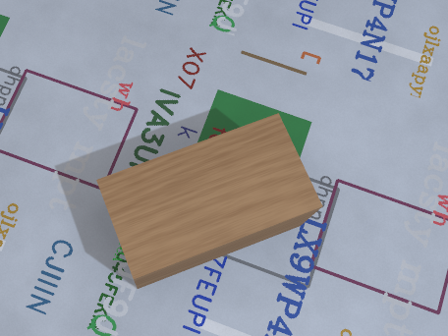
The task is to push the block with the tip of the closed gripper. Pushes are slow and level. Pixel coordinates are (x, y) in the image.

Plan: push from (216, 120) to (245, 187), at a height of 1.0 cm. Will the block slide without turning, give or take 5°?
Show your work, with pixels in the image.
In the image, it goes mostly down.
The center of mass is at (205, 204). Projected to the push's height, it's at (203, 209).
The push's line passes right of the center of mass.
Pushing down, right of the center of mass, turns it clockwise.
Answer: No.
